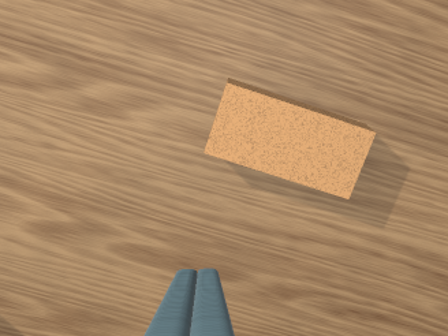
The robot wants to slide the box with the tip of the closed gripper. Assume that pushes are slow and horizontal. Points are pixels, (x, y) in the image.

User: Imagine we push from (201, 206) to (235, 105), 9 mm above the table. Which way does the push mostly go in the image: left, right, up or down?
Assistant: up

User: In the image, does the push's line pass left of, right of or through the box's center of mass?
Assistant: Left of it

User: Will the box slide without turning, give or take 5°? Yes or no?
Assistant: No
